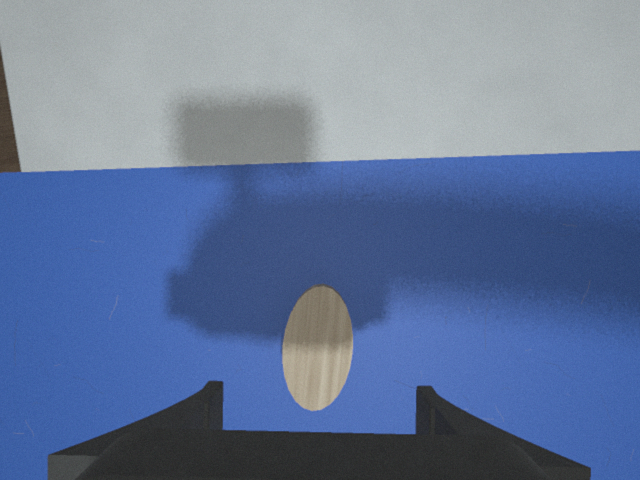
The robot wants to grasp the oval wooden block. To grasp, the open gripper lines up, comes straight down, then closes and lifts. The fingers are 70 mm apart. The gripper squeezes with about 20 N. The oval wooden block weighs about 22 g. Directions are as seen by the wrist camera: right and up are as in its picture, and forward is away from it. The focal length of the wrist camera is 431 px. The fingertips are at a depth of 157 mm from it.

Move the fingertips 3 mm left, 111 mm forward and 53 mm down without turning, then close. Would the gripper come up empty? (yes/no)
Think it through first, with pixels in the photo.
Open fingertips: (258, 423) and (370, 425)
Their height above the table: 4 mm
Way in: clear.
Between the pads: nothing. They close 5 mm to the side of it.
Answer: yes

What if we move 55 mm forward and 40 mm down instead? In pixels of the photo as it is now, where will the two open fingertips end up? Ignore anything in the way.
(248, 444) and (390, 448)

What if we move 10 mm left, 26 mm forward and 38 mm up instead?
(212, 293) and (377, 296)

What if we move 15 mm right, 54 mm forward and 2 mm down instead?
(278, 367) and (421, 371)
